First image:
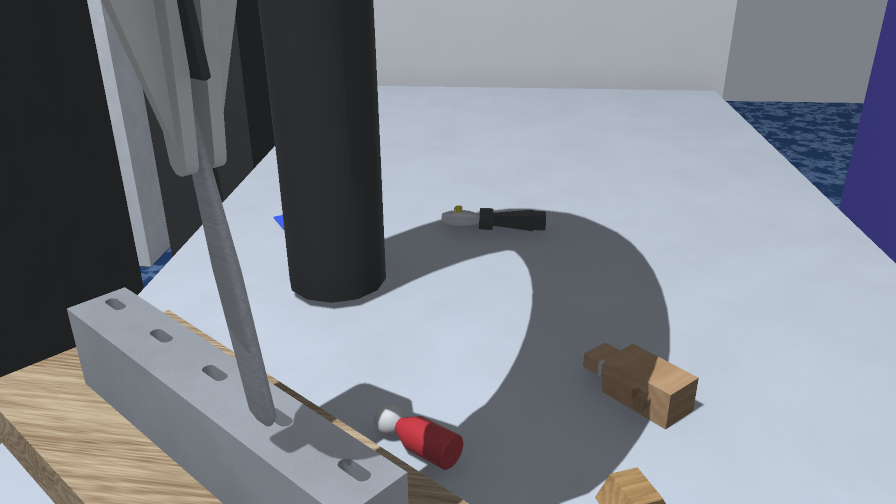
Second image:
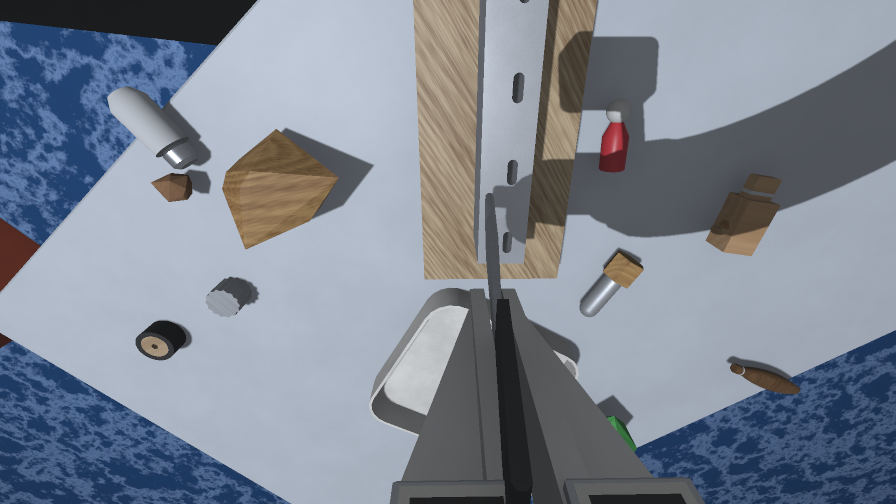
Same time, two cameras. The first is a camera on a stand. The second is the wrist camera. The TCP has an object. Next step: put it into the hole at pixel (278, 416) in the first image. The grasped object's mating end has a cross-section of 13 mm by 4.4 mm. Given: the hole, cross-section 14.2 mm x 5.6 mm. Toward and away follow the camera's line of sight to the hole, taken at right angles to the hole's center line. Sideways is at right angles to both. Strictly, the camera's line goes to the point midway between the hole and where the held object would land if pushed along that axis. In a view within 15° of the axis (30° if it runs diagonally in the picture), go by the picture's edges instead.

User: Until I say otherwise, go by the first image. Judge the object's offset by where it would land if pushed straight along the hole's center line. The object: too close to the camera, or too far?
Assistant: Too close

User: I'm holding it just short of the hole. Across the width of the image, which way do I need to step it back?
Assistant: To the right.

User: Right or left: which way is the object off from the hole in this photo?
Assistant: It's off to the left.
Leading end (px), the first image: (264, 421)
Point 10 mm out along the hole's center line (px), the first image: (275, 394)
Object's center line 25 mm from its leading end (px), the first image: (249, 361)
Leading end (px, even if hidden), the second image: (489, 202)
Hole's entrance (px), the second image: (512, 172)
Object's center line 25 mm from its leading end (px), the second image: (490, 217)
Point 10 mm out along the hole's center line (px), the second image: (515, 177)
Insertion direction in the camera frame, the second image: [-0.01, -0.43, 0.90]
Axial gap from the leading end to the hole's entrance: 12.7 mm
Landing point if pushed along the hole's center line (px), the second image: (486, 195)
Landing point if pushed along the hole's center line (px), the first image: (268, 450)

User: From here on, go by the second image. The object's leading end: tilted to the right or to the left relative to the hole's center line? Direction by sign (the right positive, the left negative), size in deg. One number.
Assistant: 3

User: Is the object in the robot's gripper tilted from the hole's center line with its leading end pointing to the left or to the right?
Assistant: Right
